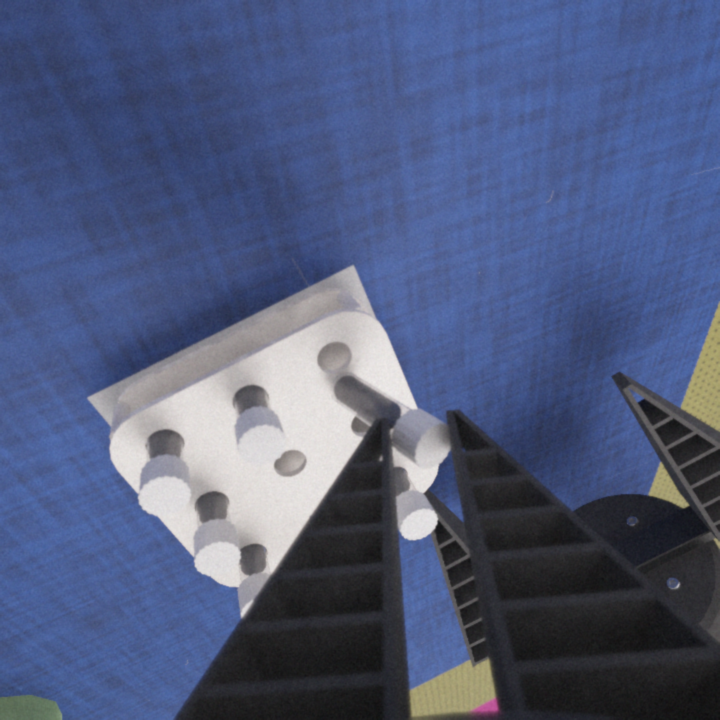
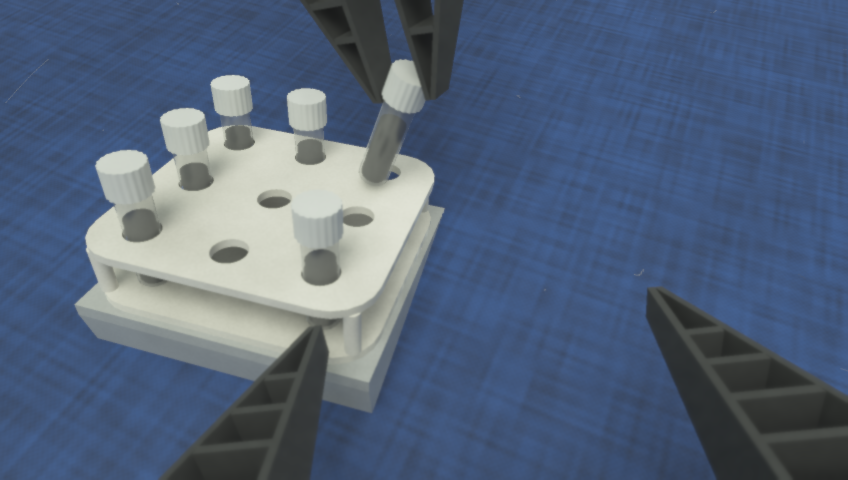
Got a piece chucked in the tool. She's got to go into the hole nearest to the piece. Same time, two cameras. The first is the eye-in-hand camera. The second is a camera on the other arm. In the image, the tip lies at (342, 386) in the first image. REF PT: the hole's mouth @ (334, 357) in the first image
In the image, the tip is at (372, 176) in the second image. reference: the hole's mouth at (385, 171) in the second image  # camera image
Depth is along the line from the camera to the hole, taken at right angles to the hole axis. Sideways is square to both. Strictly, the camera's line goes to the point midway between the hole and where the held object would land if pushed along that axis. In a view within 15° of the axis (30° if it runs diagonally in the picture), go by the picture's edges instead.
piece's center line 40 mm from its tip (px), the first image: (427, 442)
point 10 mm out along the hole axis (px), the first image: (343, 372)
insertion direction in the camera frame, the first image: [-0.30, -0.43, 0.85]
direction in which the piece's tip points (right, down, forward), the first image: [-0.58, -0.32, 0.75]
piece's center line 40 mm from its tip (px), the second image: (410, 80)
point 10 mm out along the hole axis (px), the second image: (385, 147)
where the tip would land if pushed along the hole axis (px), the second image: (372, 183)
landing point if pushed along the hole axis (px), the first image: (340, 381)
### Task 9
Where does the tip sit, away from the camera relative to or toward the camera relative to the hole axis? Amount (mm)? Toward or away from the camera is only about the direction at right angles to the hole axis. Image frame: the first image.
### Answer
away, 8.9 mm
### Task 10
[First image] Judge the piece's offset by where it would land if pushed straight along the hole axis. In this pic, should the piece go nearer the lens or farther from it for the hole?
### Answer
Nearer
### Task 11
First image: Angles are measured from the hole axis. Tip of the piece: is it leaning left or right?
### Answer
Left.
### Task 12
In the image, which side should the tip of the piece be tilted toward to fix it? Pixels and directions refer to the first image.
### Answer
Right
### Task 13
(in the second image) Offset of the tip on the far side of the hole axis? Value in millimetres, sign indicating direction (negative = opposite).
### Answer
-8.0
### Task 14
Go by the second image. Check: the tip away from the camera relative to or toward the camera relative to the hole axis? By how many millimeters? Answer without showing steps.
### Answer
toward, 8.0 mm
